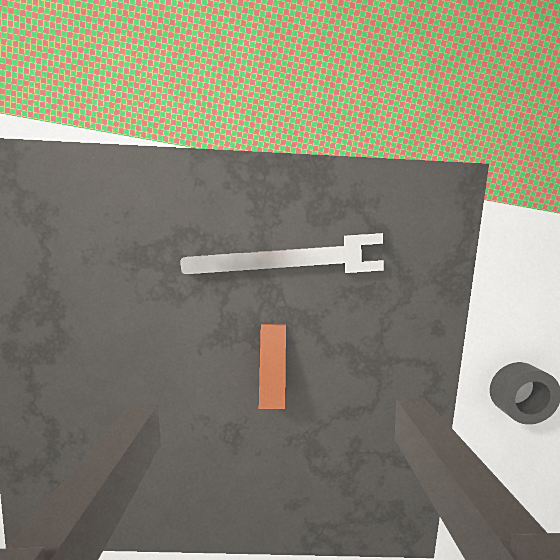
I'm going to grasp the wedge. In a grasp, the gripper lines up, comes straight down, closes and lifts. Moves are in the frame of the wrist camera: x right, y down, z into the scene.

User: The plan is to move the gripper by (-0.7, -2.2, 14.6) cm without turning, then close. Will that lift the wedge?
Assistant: No

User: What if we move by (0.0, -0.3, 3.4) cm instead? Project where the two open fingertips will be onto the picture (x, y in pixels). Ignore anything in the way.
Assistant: (185, 386) and (370, 382)

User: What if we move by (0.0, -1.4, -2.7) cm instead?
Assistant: (127, 420) and (425, 413)

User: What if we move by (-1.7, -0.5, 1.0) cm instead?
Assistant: (132, 401) and (349, 397)

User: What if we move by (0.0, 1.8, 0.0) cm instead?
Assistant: (160, 466) and (394, 460)
